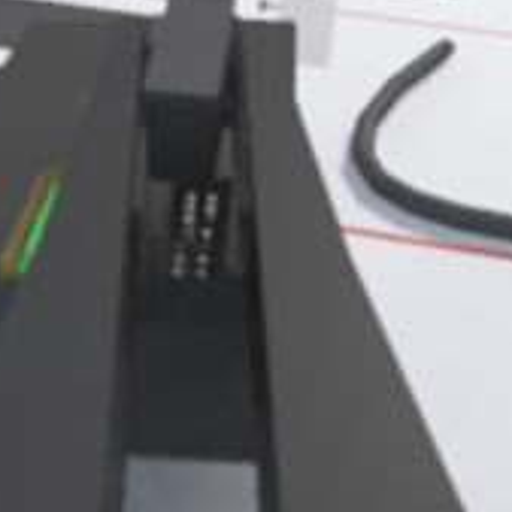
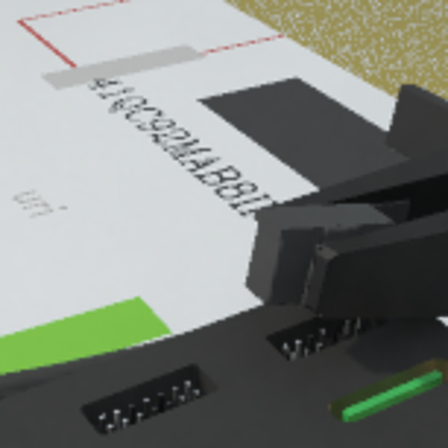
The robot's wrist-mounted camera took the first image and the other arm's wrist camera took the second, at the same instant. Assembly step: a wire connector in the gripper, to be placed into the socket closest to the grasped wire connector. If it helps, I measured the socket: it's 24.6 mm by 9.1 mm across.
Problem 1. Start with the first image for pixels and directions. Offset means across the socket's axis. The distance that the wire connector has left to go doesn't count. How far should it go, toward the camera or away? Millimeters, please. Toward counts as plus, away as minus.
+6 mm
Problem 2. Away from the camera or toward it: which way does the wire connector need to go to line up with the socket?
toward
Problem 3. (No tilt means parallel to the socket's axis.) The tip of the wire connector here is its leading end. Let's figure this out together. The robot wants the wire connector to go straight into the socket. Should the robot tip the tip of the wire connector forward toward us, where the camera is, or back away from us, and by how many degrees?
Forward toward us, 14 degrees.
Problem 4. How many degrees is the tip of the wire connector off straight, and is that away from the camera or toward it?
14°, away from the camera
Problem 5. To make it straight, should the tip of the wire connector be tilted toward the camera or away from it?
The tip should be tilted 14° toward the camera.
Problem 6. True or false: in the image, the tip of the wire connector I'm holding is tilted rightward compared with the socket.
False
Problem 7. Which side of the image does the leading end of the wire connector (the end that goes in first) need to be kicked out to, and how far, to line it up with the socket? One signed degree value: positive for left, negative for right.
-2°
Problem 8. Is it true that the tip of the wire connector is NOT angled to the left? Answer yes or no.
no
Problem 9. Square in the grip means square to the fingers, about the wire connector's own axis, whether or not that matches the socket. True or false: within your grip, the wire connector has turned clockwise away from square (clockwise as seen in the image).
True
